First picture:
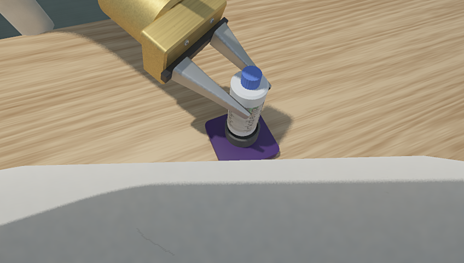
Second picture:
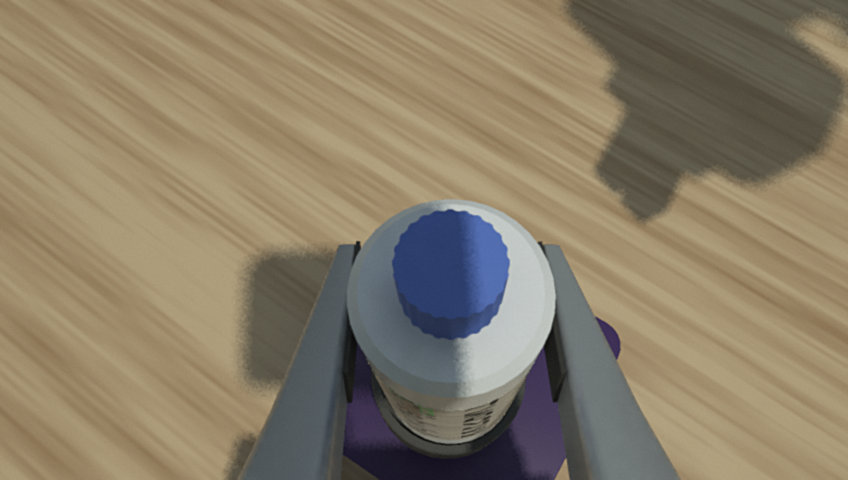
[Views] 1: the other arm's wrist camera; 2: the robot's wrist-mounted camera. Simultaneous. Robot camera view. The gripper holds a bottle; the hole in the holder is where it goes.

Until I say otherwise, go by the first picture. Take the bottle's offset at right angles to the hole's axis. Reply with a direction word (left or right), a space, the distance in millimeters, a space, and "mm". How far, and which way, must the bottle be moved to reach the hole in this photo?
right 1.4 mm
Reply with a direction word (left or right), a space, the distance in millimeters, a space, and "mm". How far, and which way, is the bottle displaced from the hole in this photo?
left 1.4 mm
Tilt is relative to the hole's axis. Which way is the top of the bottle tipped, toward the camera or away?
away
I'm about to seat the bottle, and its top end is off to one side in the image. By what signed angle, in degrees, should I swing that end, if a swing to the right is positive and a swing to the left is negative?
-2°
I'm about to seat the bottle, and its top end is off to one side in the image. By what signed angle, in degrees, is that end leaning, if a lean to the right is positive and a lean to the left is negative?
2°
